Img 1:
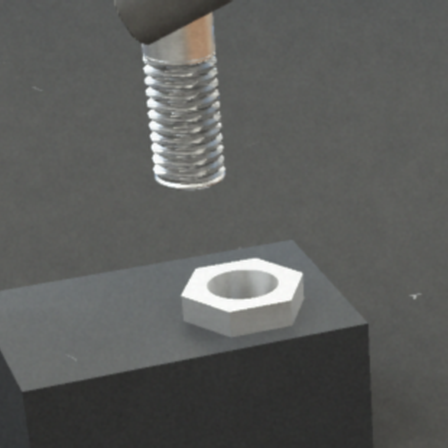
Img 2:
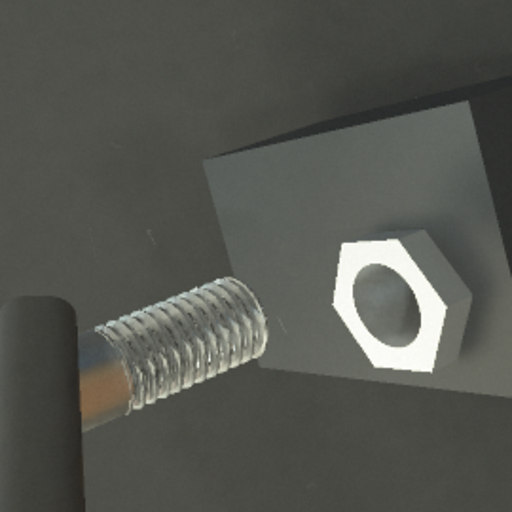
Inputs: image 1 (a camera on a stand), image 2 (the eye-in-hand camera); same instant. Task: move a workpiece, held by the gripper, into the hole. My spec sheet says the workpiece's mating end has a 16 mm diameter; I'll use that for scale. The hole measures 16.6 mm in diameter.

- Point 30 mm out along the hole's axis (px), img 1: [233, 162]
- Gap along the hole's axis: 25.2 mm
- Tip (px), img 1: [190, 177]
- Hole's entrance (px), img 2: [385, 305]
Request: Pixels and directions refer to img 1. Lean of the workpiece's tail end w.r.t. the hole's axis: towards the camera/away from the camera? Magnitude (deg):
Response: 0 degrees
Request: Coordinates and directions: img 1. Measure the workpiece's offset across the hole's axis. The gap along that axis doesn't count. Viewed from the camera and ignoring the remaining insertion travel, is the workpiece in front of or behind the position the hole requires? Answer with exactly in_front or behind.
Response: behind
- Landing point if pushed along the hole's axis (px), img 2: [346, 273]
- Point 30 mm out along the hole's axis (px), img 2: [258, 361]
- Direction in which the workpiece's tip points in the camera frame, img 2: [0.87, -0.31, 0.38]
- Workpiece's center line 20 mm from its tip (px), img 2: [152, 353]
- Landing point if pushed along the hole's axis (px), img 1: [199, 279]
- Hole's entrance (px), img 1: [242, 284]
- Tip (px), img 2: [242, 316]
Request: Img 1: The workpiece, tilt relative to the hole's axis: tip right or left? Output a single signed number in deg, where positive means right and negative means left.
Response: 0
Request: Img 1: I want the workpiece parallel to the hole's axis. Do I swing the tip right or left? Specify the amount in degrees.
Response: 0 degrees
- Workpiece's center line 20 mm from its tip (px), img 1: [182, 92]
